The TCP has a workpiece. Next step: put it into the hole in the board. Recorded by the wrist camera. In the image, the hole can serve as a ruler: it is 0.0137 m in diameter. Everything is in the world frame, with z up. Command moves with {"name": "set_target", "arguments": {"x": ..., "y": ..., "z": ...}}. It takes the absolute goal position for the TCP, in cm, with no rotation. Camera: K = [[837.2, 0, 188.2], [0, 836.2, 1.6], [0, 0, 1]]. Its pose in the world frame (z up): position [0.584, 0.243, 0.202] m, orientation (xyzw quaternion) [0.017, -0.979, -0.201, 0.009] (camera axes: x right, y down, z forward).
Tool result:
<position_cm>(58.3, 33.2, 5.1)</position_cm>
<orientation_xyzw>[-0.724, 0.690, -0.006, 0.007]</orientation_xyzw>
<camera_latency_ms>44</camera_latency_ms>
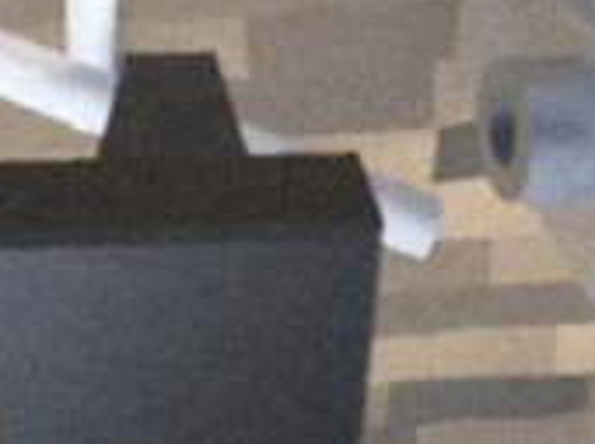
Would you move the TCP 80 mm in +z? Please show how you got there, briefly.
Now at (58.3, 33.2, 5.1)
Move by (0.0, 0.0, 8.0)
x: 58.3 + 0.0 = 58.3
y: 33.2 + 0.0 = 33.2
z: 5.1 + 8.0 = 13.1
Answer: {"name": "set_target", "arguments": {"x": 58.3, "y": 33.2, "z": 13.1}}
